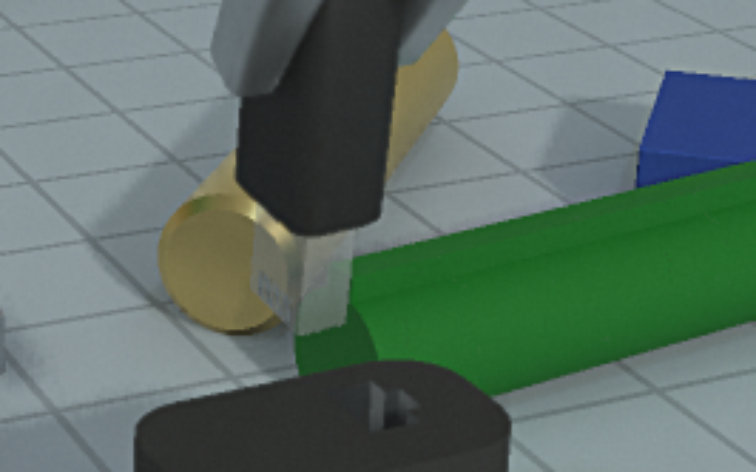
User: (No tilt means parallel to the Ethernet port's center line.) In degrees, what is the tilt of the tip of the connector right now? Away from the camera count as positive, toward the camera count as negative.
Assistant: +8°

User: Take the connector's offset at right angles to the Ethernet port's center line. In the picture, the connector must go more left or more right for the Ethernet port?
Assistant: More right

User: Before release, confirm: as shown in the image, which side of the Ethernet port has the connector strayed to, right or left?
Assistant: Left

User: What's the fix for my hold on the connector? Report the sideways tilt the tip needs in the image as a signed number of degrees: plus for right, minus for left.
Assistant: 3°

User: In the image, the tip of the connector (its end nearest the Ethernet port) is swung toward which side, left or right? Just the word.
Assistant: left

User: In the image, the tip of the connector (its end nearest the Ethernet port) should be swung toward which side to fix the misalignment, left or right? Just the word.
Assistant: right
